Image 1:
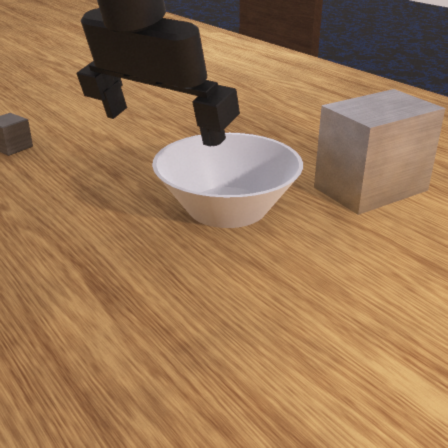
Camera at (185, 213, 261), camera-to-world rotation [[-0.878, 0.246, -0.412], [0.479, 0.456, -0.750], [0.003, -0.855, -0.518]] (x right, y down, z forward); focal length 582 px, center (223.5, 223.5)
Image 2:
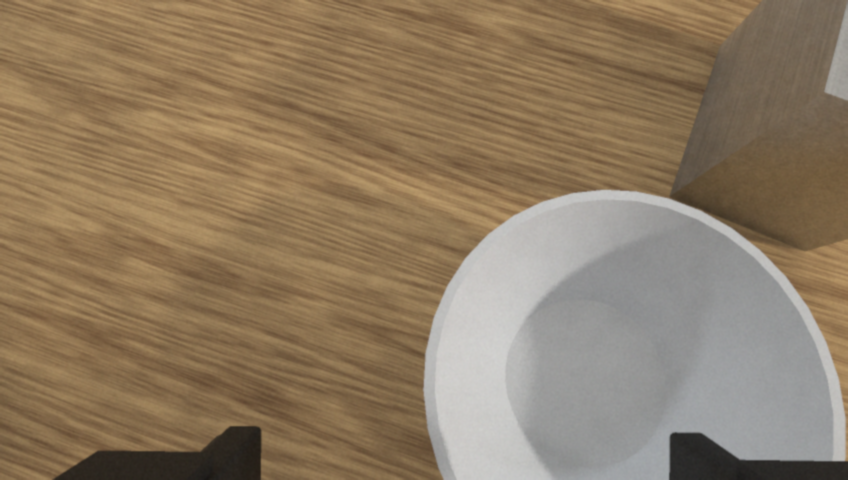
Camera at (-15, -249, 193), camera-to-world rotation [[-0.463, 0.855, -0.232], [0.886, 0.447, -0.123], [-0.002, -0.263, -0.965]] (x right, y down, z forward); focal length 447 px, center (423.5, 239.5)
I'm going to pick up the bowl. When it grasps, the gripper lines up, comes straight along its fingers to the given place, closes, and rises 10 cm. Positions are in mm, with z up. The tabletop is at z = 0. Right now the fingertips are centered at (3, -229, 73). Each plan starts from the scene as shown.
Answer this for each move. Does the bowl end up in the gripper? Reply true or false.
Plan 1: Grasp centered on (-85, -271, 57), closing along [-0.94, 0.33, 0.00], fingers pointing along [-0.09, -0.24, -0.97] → false
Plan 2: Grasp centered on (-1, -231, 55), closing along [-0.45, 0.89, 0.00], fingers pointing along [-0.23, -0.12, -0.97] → false
